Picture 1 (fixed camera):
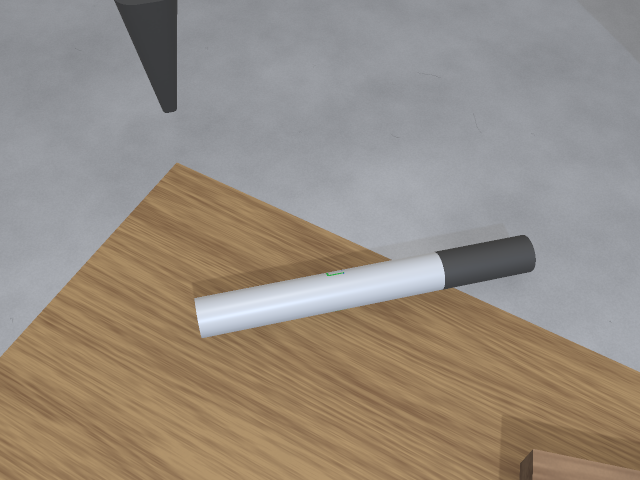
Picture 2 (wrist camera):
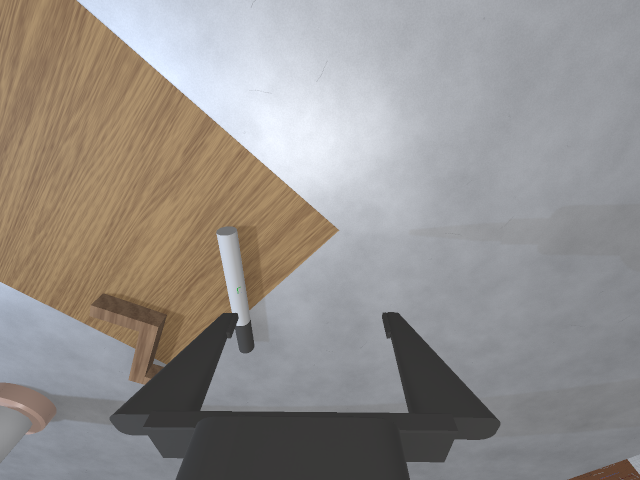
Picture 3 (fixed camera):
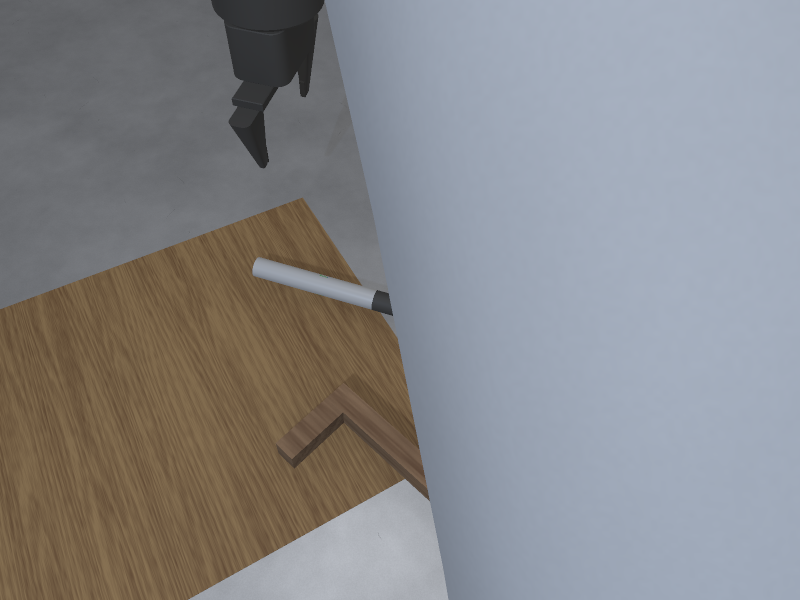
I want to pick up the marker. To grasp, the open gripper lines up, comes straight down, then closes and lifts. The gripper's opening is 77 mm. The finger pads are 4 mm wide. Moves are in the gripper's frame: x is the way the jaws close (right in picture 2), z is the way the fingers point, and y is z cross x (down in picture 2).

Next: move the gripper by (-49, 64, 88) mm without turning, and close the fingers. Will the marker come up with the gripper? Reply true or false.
true
